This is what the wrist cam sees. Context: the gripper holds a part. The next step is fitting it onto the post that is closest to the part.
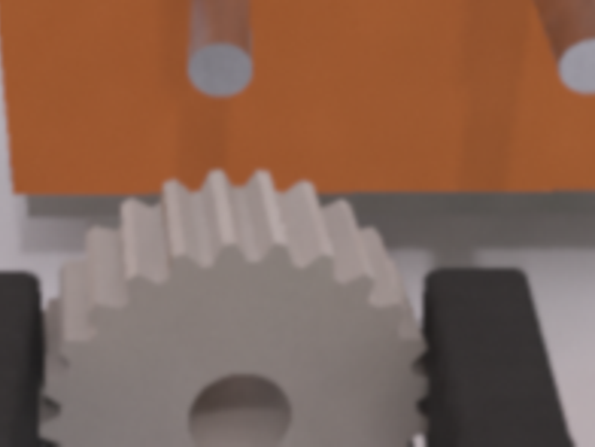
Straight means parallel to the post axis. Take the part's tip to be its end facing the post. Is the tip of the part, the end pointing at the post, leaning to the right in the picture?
No

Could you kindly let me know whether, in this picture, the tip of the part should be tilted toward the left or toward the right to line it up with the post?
The tip should be tilted toward the right.

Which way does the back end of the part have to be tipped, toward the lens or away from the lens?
Away from the lens

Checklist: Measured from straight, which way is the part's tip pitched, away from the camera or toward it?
The tip is pitched 9° away from the camera.
